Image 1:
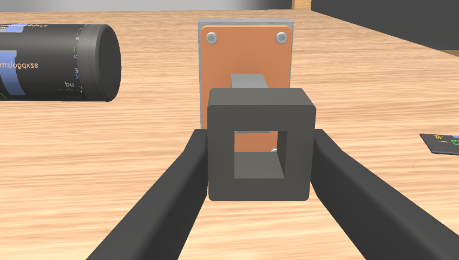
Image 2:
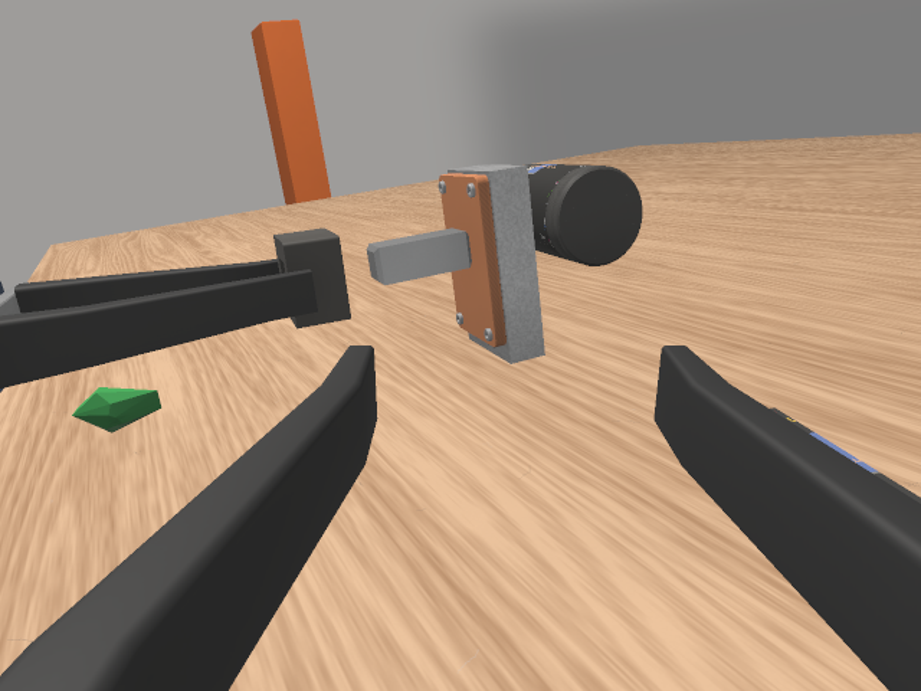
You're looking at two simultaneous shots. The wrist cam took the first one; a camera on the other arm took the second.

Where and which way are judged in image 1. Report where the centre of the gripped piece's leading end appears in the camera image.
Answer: (255, 131)
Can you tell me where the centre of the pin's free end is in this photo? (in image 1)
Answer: (252, 117)
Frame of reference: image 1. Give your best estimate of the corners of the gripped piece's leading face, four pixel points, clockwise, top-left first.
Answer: (209, 87), (303, 87), (297, 172), (211, 172)
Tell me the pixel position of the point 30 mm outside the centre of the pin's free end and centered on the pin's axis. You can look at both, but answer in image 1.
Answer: (260, 148)
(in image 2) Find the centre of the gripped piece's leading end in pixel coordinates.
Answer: (337, 271)
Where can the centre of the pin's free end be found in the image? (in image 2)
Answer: (372, 265)
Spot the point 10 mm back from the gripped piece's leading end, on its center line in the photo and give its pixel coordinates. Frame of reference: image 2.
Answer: (313, 275)
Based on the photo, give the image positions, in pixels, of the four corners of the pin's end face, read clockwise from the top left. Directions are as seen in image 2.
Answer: (366, 249), (373, 252), (378, 281), (371, 276)
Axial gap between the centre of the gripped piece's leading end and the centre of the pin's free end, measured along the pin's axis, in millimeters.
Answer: 15.1 mm
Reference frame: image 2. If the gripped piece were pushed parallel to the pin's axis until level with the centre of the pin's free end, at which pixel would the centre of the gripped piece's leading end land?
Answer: (372, 265)
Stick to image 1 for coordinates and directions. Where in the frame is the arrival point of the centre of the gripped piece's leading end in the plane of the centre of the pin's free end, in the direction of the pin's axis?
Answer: (252, 117)
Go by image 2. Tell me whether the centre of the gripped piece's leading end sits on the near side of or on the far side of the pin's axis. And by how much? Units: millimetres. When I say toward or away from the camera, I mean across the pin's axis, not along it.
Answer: Far side, 0.3 mm
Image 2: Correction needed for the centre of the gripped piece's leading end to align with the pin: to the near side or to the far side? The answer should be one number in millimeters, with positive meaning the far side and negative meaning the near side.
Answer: -0.3
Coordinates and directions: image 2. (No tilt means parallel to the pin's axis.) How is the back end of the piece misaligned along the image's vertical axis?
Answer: Tilted up
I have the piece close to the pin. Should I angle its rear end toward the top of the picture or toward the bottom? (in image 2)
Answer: Bottom
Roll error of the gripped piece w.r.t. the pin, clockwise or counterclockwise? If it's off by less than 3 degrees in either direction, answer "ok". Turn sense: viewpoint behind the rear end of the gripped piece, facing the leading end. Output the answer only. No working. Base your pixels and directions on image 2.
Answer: ok
